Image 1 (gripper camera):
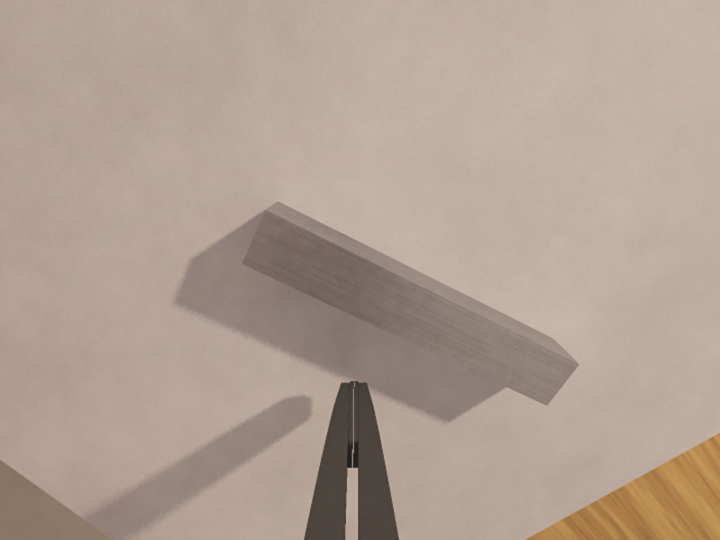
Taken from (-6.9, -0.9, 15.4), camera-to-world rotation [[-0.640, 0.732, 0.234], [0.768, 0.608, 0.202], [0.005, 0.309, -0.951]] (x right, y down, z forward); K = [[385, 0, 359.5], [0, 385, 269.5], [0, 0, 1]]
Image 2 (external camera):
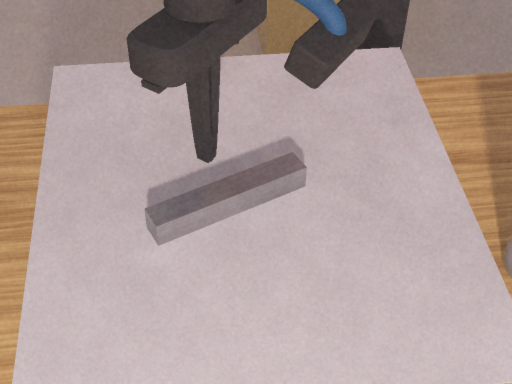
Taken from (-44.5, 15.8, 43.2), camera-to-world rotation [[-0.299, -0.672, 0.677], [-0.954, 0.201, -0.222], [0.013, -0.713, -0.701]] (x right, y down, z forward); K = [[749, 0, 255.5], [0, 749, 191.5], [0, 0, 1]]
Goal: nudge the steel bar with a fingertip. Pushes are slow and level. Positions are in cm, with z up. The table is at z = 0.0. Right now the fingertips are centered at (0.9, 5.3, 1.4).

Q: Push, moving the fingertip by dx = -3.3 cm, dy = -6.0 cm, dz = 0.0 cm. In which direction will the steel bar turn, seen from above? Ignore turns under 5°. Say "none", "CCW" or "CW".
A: CW
